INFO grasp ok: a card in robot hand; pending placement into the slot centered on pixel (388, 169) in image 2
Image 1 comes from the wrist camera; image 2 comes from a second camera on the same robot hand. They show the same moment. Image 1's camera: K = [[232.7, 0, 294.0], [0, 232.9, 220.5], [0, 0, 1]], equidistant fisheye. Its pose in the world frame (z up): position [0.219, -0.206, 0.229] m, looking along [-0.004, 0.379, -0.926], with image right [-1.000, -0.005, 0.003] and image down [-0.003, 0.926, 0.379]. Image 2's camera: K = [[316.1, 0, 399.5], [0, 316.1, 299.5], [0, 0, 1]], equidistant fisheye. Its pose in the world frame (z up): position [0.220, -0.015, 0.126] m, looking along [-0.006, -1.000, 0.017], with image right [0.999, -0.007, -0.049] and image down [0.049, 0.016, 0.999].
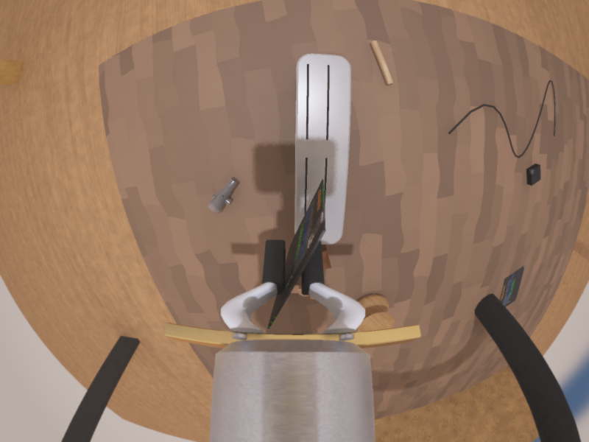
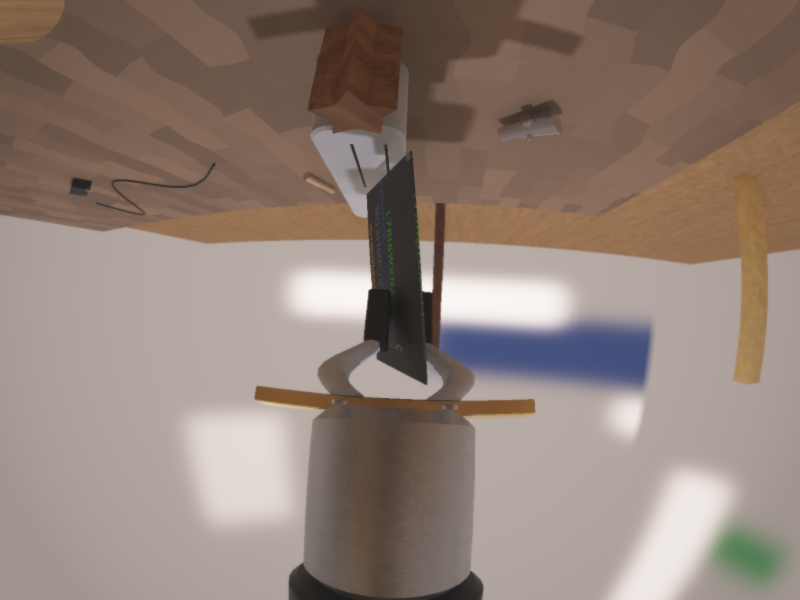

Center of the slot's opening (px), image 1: [305, 194]
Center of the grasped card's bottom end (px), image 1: [306, 212]
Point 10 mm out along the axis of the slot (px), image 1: [306, 198]
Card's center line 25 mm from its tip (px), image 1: [303, 226]
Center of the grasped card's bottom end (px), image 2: [385, 175]
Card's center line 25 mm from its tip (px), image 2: [388, 229]
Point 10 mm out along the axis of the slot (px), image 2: [386, 188]
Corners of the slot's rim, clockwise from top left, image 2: [384, 145], [387, 145], [390, 187], [388, 187]
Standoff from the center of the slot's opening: 7.6 mm
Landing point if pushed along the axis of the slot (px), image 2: [386, 160]
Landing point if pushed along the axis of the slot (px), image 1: [305, 209]
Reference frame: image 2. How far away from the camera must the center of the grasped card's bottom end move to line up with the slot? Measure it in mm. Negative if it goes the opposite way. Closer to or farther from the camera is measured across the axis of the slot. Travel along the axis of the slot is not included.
11.1
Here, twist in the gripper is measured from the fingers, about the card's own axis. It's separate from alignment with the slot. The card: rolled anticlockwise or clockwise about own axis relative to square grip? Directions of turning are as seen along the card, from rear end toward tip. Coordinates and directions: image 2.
Clockwise
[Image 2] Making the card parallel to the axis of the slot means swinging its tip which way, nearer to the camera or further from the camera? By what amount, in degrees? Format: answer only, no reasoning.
0 degrees
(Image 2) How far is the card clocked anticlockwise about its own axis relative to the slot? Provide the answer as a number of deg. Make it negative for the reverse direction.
-23
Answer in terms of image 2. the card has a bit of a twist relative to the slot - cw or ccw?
cw
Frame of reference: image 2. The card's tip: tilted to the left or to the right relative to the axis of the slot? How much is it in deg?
6 degrees left
